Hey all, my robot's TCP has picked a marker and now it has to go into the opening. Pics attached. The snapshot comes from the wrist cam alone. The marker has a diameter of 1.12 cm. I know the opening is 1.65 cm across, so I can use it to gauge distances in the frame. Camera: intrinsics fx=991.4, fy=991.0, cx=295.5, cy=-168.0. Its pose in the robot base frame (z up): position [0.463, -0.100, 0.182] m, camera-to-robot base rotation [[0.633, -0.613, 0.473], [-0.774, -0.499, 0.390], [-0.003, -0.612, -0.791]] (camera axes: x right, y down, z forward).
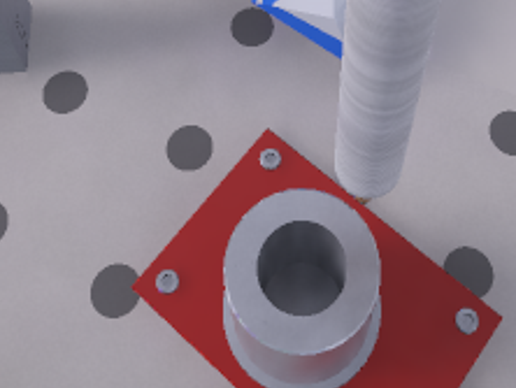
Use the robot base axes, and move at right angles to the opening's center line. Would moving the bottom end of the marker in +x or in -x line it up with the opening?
-x
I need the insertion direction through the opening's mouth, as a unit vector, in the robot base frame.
[0.00, 0.00, -1.00]
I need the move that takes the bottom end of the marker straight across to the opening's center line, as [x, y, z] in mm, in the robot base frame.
[-14.1, 2.6, 0.0]
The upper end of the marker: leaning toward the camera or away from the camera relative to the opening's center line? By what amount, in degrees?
0°
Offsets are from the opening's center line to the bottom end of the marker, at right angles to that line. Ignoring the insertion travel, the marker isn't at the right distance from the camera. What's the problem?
It's too far from the camera.
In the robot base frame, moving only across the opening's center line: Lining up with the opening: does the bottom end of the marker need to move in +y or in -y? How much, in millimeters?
+y, 3 mm
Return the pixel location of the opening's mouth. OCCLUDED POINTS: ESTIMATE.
(302, 267)
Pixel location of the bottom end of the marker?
(362, 201)
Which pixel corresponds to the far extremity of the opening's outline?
(306, 220)
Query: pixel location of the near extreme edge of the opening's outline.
(296, 316)
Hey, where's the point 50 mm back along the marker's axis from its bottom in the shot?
(379, 89)
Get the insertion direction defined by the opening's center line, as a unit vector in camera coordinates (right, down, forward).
[0.00, 0.61, 0.79]
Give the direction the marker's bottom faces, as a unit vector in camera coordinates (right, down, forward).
[0.00, 0.61, 0.79]
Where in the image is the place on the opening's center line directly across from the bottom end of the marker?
(302, 255)
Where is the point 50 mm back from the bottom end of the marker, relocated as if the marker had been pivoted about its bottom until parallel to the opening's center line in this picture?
(379, 89)
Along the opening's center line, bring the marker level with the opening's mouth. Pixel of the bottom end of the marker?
(360, 214)
